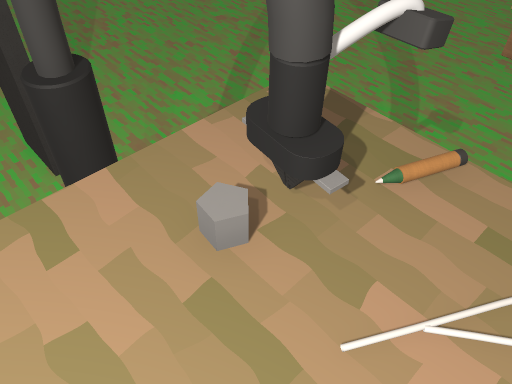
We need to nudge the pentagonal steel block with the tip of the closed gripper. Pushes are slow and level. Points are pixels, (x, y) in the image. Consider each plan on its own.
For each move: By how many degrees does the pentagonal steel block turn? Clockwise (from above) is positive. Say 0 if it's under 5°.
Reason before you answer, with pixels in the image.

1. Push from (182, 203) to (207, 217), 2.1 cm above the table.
Center of mass: (225, 216)
Looking along the push, its line passes 1.2 cm right of the center of mass.
Pushing on the right turns it counterclockwise.
Answer: -37

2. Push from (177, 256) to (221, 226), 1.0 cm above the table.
Center of mass: (225, 216)
The line of the push goes through the center of mass.
That leaves almost no lever to turn it.
Answer: 0

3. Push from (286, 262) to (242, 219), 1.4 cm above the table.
Center of mass: (225, 216)
Looking along the push, its line passes 1.3 cm right of the center of mass.
Pushing on the right turns it counterclockwise.
Answer: -39
